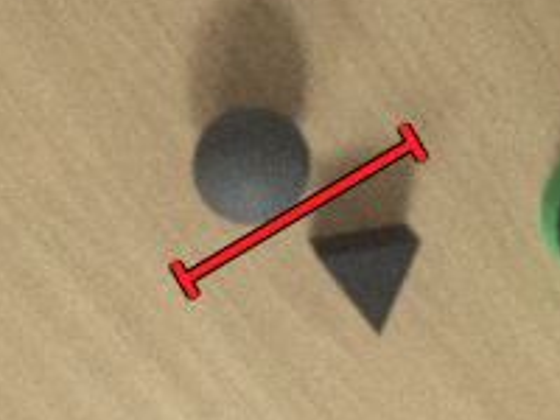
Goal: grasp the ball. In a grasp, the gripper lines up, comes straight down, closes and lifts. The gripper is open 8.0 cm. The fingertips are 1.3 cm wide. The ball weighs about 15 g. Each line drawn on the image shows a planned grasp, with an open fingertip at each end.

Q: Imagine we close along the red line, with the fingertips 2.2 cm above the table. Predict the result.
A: A finger catches its edge, and pushes it aside.
